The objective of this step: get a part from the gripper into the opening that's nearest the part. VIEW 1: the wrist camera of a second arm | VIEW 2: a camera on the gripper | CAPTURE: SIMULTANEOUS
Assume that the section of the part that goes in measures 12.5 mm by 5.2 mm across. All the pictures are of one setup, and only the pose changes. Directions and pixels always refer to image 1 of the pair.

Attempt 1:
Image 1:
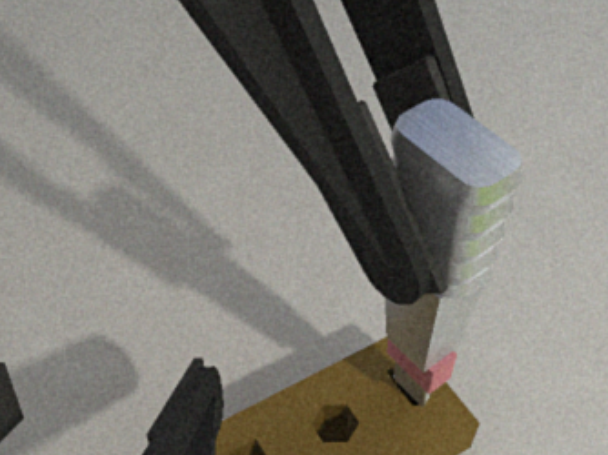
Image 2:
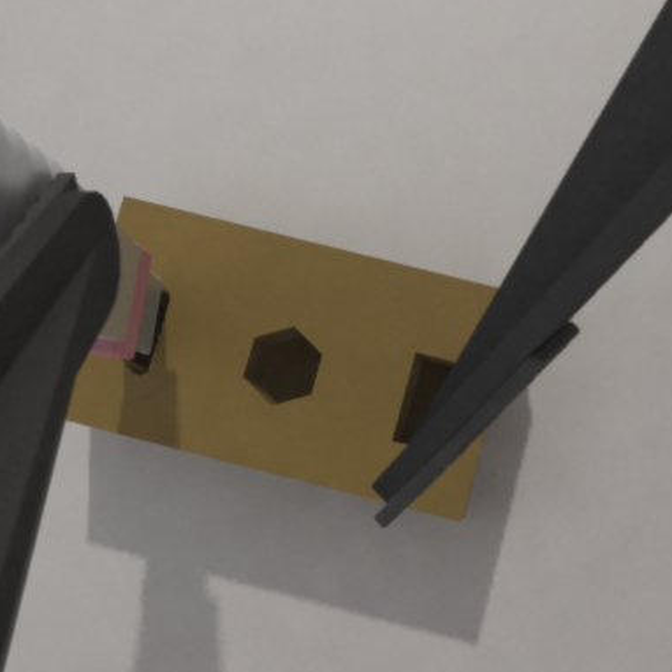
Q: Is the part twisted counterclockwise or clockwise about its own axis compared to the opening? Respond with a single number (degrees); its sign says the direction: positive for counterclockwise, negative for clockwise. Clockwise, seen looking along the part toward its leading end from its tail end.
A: +8
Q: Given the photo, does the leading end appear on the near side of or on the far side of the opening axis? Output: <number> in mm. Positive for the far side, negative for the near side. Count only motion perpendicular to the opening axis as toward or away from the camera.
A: -2
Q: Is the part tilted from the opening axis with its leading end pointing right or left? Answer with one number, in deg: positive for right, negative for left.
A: 0
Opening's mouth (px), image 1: (409, 382)

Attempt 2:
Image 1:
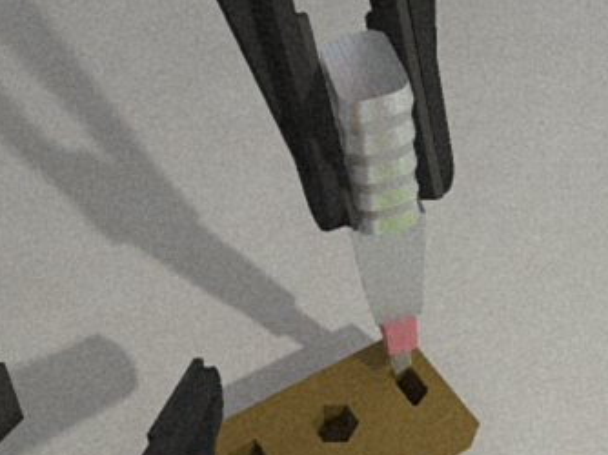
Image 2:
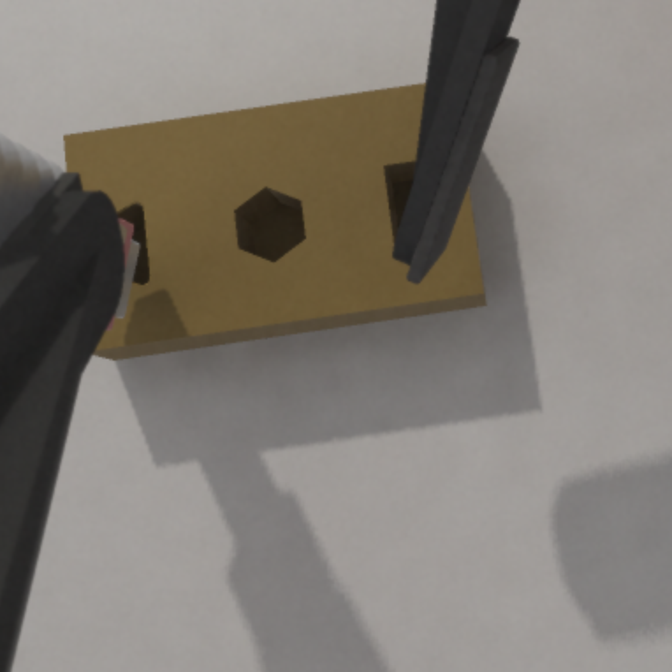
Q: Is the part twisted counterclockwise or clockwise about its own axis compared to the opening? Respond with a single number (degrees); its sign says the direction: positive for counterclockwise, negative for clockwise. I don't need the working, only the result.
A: -19
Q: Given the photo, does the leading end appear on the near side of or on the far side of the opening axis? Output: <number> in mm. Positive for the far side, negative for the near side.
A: +5
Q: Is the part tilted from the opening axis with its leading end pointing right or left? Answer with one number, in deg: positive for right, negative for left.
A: +8
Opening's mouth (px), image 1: (409, 382)

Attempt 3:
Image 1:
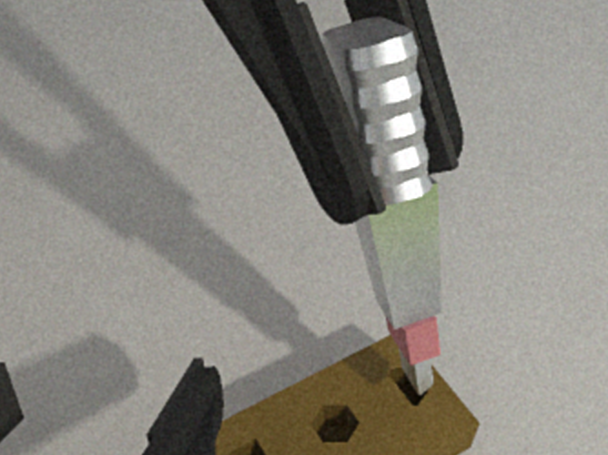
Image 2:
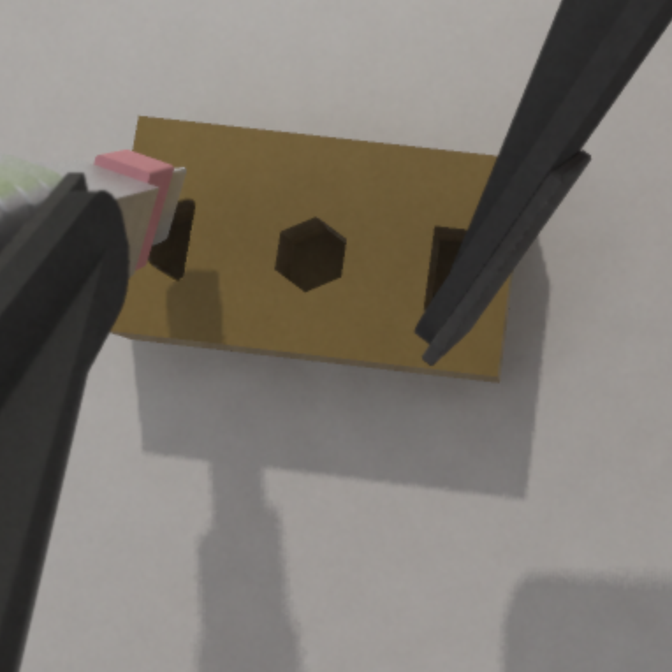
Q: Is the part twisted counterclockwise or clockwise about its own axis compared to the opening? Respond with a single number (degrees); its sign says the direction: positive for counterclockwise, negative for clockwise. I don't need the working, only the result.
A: -13
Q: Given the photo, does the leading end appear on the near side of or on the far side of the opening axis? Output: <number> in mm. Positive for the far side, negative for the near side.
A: -4
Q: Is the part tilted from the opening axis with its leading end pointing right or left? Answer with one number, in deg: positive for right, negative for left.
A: +14
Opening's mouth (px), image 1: (409, 382)

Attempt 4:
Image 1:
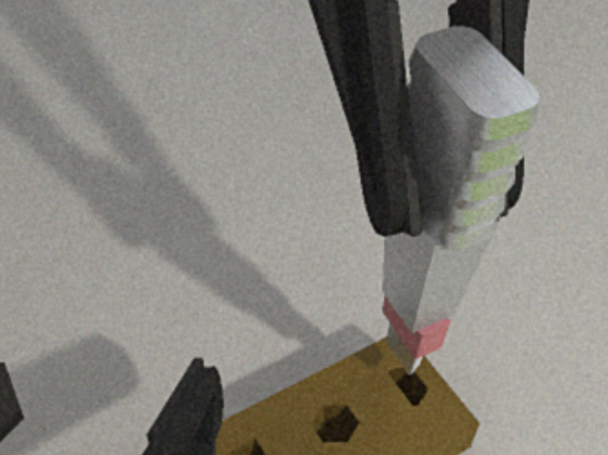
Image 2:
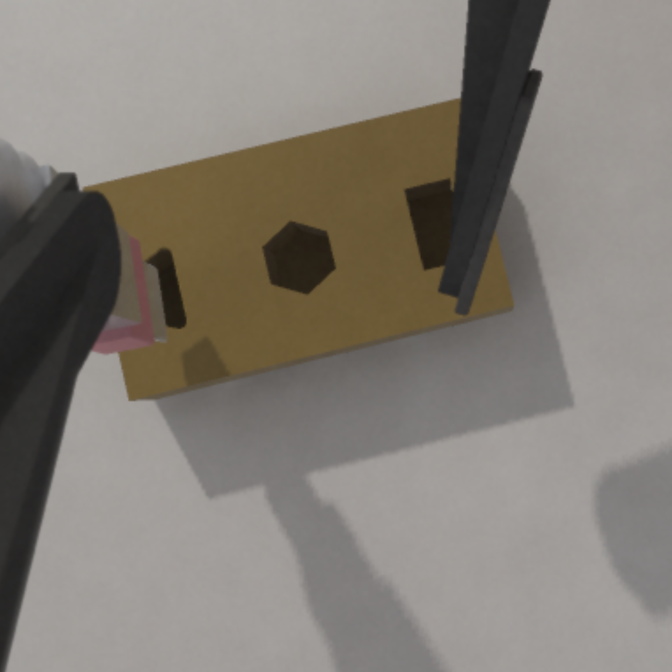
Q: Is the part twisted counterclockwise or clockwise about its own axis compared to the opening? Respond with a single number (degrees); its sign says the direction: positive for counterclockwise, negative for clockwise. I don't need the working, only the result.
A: -3
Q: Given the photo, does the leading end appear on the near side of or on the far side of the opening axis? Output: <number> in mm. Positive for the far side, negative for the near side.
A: +3
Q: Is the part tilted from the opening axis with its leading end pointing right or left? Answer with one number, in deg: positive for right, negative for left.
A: -4
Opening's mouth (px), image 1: (409, 382)

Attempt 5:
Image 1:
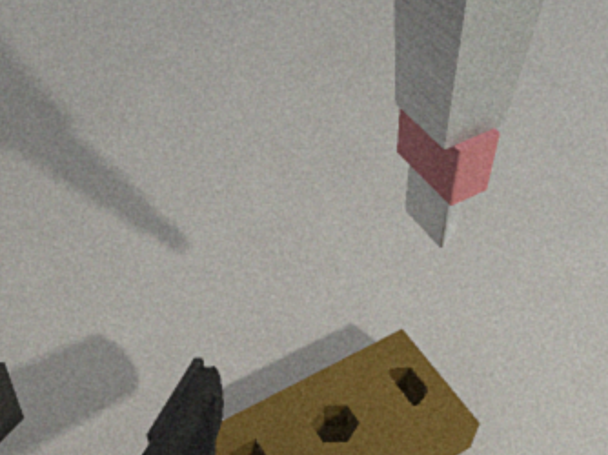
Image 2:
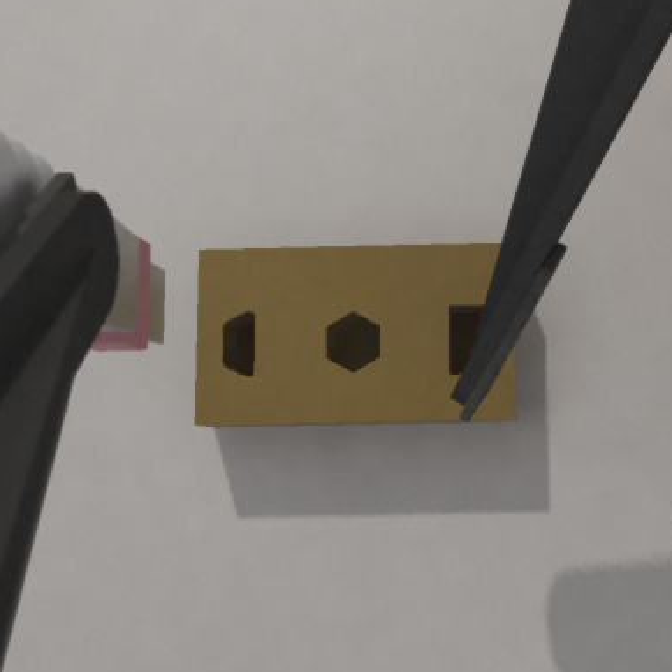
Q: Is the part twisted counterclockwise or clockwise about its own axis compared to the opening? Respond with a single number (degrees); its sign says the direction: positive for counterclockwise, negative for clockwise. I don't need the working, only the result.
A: 0
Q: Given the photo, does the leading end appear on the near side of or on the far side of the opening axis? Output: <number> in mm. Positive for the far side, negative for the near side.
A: 0
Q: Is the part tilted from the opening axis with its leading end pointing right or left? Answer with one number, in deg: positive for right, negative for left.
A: 0
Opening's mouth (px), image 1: (409, 382)

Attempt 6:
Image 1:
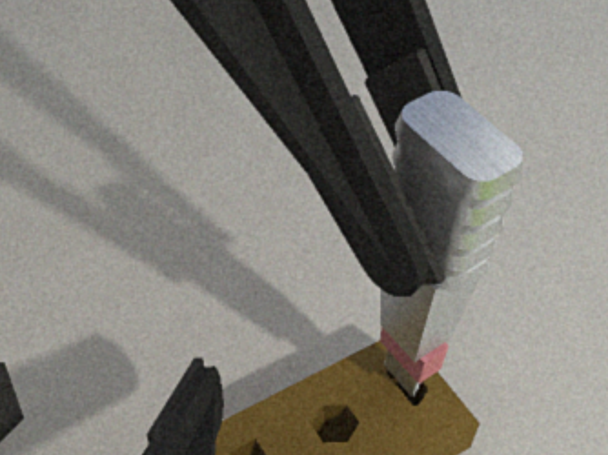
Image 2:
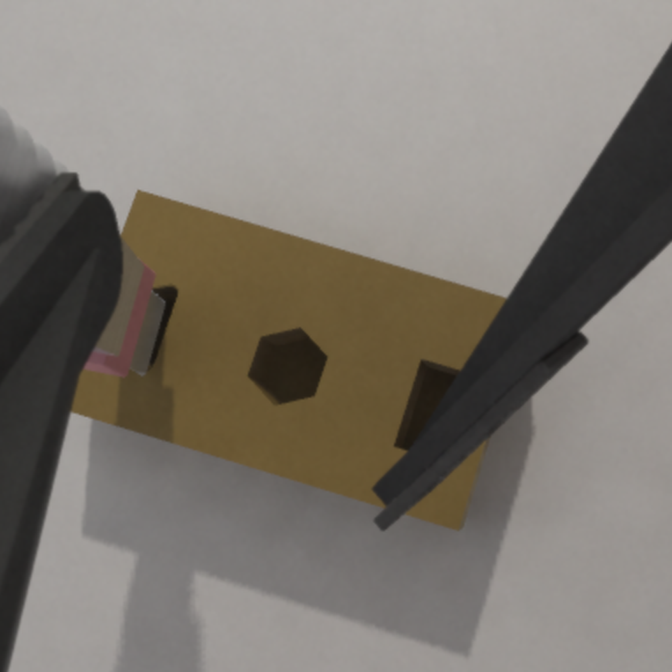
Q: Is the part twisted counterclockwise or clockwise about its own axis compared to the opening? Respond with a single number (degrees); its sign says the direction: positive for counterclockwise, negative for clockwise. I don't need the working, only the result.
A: +6
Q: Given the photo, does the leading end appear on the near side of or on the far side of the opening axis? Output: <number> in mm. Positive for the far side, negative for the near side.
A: +1
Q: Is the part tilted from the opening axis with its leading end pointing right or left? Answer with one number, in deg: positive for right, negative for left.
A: -3
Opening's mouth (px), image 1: (409, 382)
